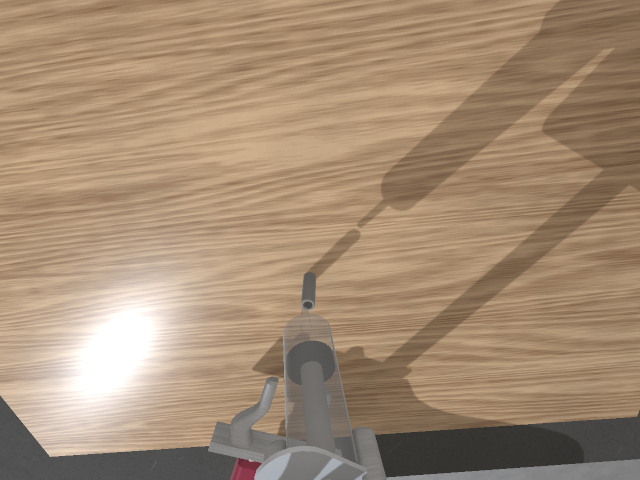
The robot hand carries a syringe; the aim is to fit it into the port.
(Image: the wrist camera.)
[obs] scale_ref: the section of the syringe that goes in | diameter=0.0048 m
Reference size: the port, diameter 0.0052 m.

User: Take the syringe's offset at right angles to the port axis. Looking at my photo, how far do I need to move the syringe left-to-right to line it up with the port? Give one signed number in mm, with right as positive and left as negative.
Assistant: +1.7 mm
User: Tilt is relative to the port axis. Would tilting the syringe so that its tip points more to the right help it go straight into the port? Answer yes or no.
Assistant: yes
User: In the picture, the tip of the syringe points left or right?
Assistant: left
